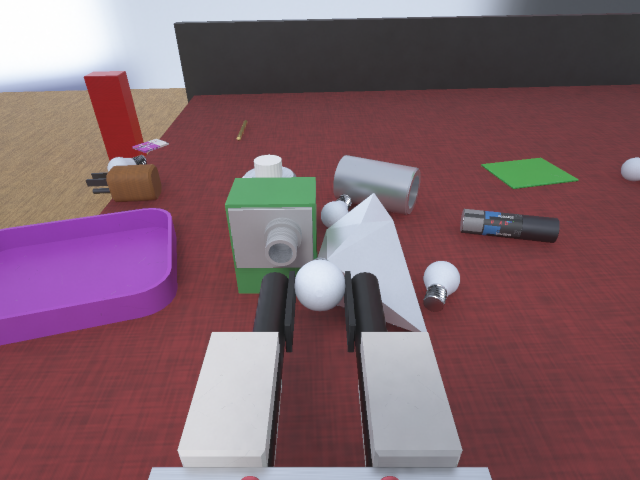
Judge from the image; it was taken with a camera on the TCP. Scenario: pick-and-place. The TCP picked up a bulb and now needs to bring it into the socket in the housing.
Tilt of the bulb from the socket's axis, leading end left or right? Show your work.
Leading end at [320, 269]
30 mm back along its center line: [319, 288]
If it were straight, that would be at [321, 312]
The difference has a component of 3.5 px left
At about 2.42 px/mm, that's 3.5 / 2.42 = 1.4 mm
Its back end leans asin(1.4 / 30) = 3° that way, so its leading end points right
So: Right
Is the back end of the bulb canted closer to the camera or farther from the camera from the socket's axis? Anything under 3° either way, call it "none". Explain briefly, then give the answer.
Leading end at [320, 269]
30 mm back along its center line: [319, 288]
If it were straight, that would be at [321, 312]
The difference has a component of 20.5 px closer to the camera
At about 1.83 px/mm, that's 20.5 / 1.83 = 11.2 mm
Its back end leans asin(11.2 / 30) = 22° that way, so its leading end points farther from the camera
So: Closer
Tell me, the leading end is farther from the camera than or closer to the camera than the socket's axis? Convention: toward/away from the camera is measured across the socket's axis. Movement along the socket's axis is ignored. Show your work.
Leading end at [320, 269], socket at [280, 253]
Gap along the axis ≈ 20.5 mm
Pushed straight in, it lands at [320, 245]
Its miss has a component of 10.8 px closer to the camera
Scale that way ≈ 1.57 px/mm
Offset = 10.8 / 1.57 = 6.9 mm
So: Closer
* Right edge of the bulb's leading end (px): [332, 270]
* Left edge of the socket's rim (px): [268, 252]
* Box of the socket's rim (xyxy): [268, 243, 292, 263]
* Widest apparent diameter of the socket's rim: 24 px
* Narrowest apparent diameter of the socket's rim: 20 px
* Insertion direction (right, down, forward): [0.00, -0.55, 0.83]
